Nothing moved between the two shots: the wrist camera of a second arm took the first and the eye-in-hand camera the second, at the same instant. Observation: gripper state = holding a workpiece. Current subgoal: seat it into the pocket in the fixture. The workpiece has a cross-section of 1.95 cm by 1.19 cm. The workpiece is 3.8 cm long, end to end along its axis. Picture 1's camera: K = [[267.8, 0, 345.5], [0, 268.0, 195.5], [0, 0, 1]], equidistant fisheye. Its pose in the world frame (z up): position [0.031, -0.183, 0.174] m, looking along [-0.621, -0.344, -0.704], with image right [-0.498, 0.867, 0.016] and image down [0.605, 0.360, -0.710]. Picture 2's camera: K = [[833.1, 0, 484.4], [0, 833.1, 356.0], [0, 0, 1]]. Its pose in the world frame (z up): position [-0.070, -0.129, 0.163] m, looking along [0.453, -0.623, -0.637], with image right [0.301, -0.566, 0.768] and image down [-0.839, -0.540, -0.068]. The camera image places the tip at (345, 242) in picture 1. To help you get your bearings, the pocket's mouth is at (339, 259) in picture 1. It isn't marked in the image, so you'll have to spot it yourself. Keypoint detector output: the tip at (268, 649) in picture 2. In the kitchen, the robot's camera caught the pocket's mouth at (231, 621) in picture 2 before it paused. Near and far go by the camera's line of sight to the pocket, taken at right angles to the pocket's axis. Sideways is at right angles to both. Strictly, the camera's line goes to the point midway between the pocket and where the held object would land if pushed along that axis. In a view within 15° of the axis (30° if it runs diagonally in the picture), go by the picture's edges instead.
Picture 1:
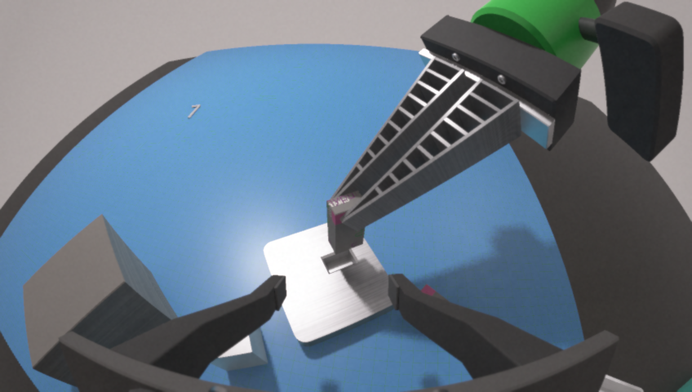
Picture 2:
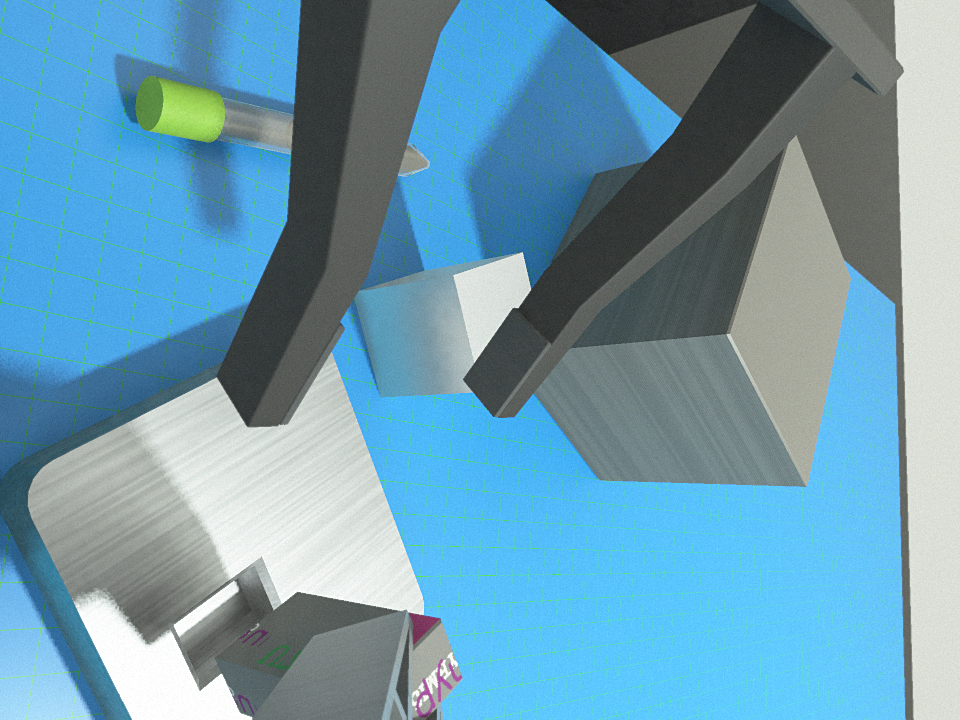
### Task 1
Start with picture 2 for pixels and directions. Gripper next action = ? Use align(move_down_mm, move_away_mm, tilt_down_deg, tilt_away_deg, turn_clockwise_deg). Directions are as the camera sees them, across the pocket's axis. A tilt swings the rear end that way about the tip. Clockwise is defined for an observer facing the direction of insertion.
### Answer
align(-3.4, 2.8, 0, 0, 0)
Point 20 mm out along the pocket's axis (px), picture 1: (339, 243)
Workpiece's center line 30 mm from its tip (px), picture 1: (346, 212)
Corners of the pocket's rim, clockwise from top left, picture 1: (322, 257), (348, 248), (356, 261), (329, 271)
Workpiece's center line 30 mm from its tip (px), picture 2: (378, 679)
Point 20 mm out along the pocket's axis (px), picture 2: (293, 635)
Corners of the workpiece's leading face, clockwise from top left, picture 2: (215, 657), (294, 594), (315, 642), (239, 708)
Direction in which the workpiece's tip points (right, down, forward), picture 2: [-0.76, 0.07, 0.64]
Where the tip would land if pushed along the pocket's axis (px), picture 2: (214, 635)
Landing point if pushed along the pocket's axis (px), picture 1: (345, 257)

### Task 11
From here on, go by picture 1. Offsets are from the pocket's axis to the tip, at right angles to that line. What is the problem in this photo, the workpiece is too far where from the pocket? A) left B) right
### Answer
B
